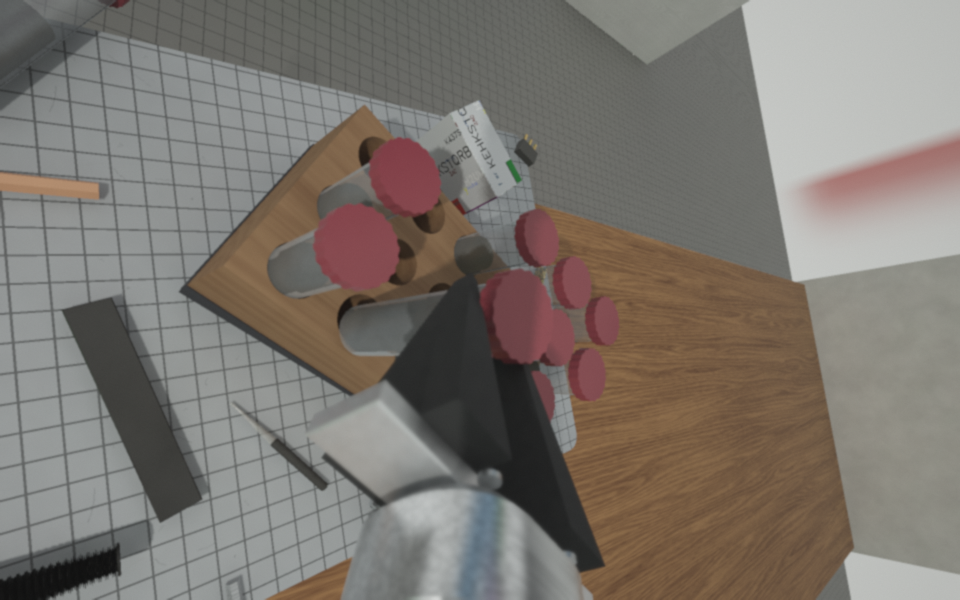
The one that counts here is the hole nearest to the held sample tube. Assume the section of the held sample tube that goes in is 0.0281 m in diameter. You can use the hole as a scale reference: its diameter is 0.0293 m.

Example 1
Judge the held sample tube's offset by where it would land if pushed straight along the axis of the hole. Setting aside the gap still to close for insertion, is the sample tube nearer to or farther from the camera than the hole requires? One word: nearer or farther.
nearer
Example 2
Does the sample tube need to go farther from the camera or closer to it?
Farther from the camera, by 1.5 mm.
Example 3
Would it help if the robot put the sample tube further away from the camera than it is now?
Yes
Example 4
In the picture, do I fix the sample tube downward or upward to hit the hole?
Fix it upward in the picture.
